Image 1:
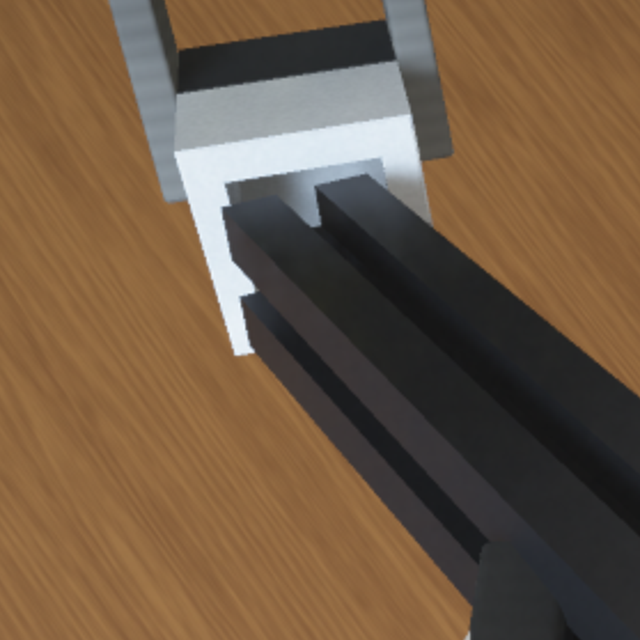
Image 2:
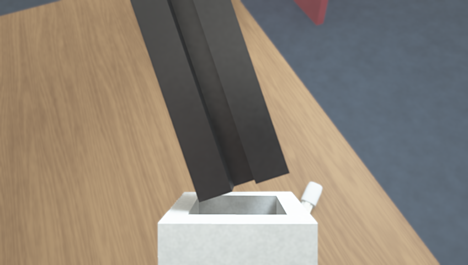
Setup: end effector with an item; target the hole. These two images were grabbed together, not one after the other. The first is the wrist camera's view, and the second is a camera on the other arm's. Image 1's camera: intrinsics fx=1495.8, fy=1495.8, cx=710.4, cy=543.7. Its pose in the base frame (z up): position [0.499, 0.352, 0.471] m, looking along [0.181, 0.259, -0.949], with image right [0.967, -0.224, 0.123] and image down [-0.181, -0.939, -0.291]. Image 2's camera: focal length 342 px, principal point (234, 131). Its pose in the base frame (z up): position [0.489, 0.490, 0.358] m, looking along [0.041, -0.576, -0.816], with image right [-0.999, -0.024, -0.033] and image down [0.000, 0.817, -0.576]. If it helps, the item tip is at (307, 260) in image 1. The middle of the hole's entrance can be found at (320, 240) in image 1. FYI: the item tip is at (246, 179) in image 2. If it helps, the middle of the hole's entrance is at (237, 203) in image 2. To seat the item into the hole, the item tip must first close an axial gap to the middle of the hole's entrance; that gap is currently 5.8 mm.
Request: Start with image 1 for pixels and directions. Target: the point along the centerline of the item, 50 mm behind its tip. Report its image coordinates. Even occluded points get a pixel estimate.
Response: (472, 422)
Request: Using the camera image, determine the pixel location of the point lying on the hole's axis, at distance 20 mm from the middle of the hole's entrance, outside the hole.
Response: (329, 309)
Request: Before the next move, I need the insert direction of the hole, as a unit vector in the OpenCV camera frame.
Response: [-0.25, -0.59, 0.76]
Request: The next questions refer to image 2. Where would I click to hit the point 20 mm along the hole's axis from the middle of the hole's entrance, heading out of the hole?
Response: (237, 120)
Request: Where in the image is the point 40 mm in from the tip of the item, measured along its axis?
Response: (191, 19)
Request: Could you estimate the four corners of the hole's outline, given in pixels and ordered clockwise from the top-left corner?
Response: (198, 195), (276, 195), (287, 215), (187, 214)
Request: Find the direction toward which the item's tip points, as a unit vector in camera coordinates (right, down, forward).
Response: [0.32, 0.95, 0.01]
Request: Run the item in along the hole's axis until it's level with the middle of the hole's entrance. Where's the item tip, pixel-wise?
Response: (246, 204)
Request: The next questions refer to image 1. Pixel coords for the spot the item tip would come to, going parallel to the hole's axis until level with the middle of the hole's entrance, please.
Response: (305, 241)
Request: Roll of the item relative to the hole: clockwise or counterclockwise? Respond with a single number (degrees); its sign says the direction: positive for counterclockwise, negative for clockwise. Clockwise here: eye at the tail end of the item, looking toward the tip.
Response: -4
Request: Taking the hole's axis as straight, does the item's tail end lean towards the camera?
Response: Yes
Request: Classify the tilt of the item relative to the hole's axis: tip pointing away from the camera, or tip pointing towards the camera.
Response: Away
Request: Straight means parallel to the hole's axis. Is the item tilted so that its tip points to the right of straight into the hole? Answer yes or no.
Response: no
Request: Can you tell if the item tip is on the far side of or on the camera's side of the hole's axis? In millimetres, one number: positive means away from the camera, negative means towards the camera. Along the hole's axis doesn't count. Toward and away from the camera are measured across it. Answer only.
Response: 0
